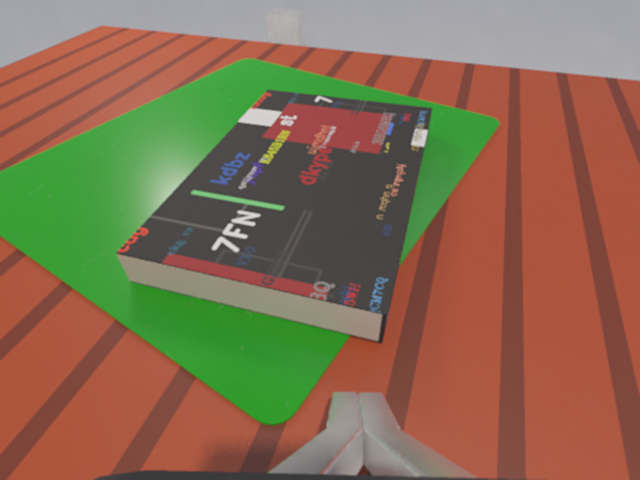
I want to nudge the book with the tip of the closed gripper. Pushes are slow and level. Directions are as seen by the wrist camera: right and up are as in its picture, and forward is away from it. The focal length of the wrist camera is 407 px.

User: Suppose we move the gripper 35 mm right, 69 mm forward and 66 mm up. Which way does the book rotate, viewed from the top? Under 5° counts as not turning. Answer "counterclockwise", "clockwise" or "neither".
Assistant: counterclockwise

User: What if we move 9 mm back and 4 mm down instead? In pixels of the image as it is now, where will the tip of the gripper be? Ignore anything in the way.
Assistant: (359, 429)
